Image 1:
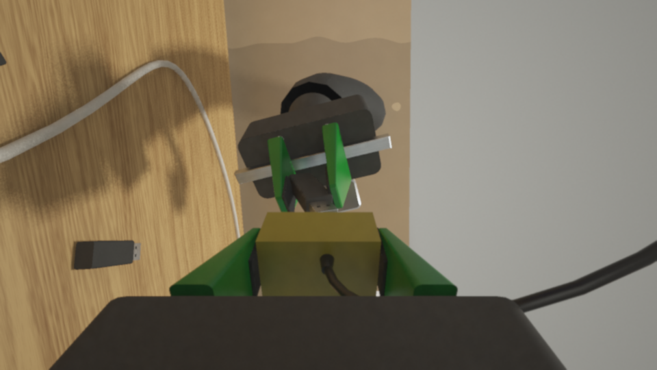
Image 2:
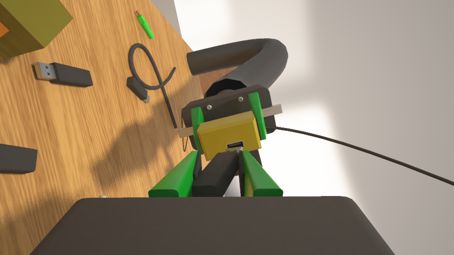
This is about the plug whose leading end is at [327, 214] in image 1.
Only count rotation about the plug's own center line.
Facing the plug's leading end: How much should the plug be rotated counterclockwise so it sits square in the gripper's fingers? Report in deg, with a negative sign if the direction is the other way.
17.3
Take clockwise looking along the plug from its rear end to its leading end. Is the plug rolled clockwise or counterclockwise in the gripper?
Counterclockwise
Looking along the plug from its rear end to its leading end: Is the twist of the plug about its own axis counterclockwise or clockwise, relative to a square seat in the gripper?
Counterclockwise
